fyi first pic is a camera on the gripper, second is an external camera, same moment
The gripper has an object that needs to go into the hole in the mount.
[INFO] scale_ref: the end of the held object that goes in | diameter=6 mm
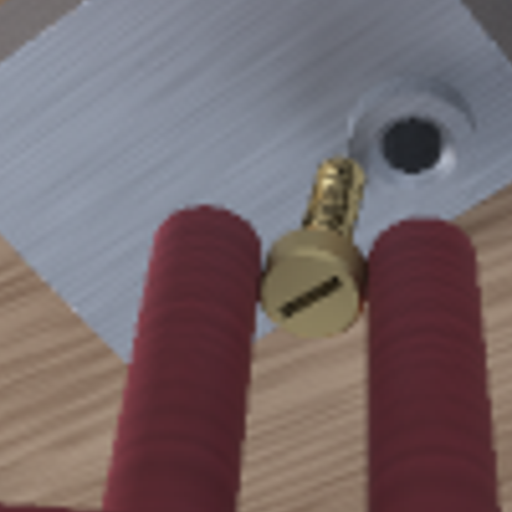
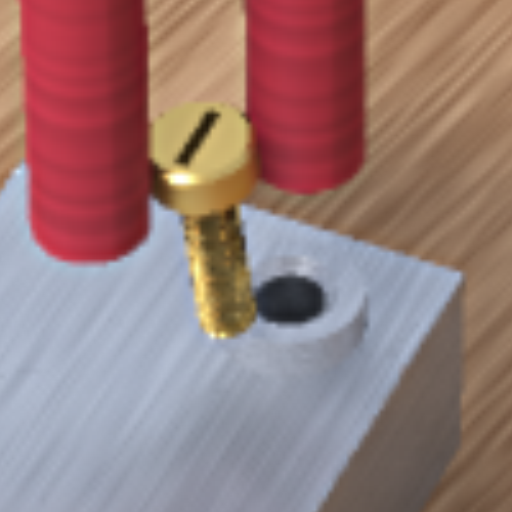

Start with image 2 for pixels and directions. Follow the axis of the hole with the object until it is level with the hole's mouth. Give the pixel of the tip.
(228, 332)
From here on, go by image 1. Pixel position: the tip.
(341, 177)
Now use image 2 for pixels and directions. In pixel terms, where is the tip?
(228, 318)
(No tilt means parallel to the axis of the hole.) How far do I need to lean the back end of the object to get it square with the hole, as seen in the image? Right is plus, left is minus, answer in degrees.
6°
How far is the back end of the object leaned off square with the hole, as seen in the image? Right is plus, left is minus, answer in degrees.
-6°
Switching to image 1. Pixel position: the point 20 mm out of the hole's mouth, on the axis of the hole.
(416, 243)
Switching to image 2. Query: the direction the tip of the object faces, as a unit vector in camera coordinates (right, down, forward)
[0.07, 0.77, 0.64]
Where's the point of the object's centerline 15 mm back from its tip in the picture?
(210, 214)
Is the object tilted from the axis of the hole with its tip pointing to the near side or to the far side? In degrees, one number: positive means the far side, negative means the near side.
2
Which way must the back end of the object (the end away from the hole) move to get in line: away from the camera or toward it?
Away from the camera
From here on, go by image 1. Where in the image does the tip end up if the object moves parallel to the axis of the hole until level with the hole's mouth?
(341, 169)
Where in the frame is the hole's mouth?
(412, 152)
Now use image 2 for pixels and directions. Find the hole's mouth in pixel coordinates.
(290, 289)
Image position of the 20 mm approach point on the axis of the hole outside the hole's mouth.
(289, 145)
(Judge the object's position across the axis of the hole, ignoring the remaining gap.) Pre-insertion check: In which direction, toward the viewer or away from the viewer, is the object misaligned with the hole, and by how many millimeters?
Toward the viewer, 6 mm
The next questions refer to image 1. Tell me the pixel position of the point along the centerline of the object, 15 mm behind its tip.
(324, 244)
